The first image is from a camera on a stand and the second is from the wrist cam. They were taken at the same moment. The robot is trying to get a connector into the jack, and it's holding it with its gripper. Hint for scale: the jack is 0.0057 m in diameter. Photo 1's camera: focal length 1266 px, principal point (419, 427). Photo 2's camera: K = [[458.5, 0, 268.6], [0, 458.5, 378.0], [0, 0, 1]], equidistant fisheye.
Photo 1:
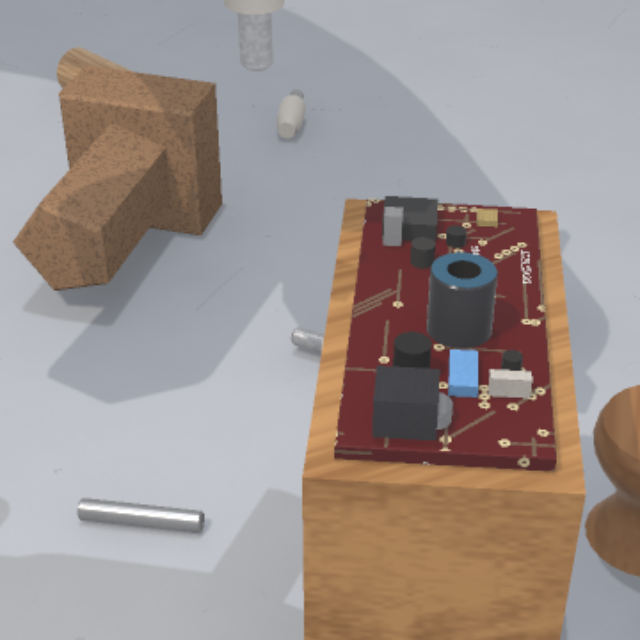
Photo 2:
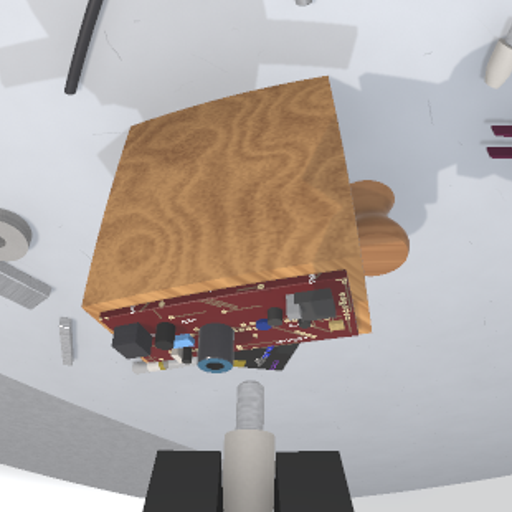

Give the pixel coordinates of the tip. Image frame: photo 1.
(256, 66)
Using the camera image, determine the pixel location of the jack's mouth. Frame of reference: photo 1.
(464, 269)
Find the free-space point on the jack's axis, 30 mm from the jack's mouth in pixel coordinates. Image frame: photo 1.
(478, 100)
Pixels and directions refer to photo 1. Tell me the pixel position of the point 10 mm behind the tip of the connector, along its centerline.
(254, 8)
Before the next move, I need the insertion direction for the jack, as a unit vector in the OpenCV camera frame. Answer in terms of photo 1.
[-0.05, 0.77, 0.63]
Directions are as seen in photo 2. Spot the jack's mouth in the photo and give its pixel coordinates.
(215, 366)
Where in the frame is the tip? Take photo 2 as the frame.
(250, 384)
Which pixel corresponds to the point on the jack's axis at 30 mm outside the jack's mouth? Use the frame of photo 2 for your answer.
(211, 461)
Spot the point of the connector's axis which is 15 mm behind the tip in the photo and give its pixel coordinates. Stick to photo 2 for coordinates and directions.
(249, 456)
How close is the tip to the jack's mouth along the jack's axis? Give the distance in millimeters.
23 mm
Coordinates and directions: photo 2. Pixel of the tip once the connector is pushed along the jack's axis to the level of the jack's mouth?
(251, 289)
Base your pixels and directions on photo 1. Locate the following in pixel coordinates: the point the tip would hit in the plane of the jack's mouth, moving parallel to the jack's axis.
(260, 189)
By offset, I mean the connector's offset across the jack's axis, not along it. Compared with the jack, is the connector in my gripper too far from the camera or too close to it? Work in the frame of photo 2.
It's too close to the camera.
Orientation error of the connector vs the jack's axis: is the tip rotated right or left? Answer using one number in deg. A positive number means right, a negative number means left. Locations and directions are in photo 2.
+1
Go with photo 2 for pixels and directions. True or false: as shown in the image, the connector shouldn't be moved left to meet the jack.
False
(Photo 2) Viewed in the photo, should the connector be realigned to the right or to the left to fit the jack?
Left
